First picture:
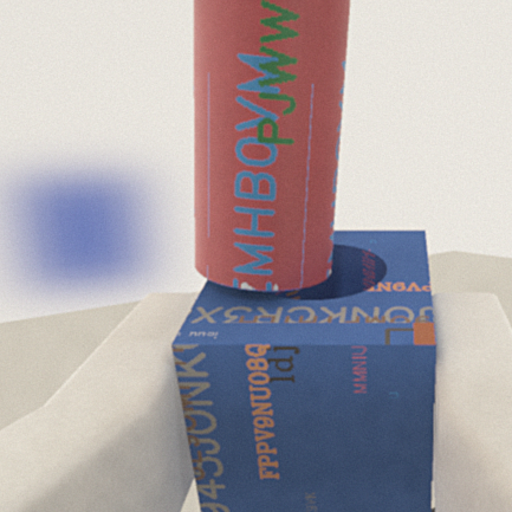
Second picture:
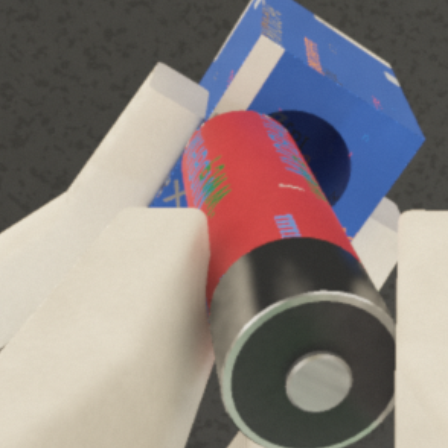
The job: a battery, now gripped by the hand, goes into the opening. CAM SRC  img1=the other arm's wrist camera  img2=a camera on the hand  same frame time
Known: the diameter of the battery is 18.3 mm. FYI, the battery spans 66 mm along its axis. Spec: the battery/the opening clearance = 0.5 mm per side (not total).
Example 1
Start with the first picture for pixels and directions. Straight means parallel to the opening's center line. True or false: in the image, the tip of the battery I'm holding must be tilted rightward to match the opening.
True
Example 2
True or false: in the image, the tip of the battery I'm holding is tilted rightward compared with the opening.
False
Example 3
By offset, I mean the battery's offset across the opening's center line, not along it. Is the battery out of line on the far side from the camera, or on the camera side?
On the camera side, 2.3 mm.
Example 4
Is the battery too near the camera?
Yes
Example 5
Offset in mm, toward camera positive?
2.3 mm
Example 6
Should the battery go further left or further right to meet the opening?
right
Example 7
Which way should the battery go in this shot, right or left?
It should go right.
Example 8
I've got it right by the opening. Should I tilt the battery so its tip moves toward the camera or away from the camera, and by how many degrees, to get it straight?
Tip away from the camera, 5°
